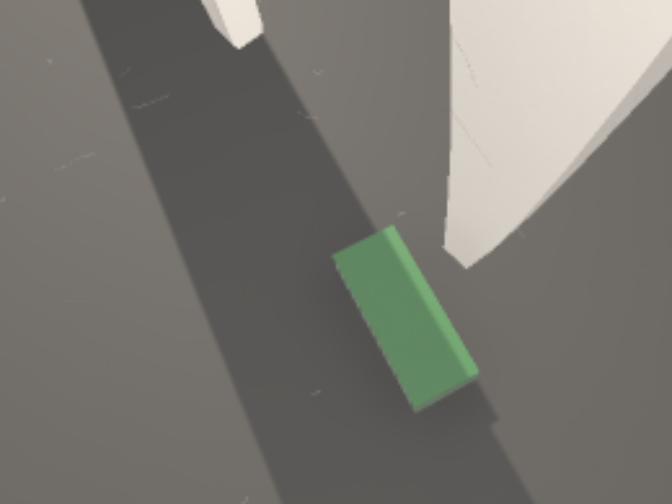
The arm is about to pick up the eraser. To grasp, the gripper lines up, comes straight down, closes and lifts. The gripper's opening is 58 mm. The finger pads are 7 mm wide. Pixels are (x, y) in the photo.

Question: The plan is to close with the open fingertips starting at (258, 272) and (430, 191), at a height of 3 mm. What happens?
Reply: The fingers miss it, and close on air.
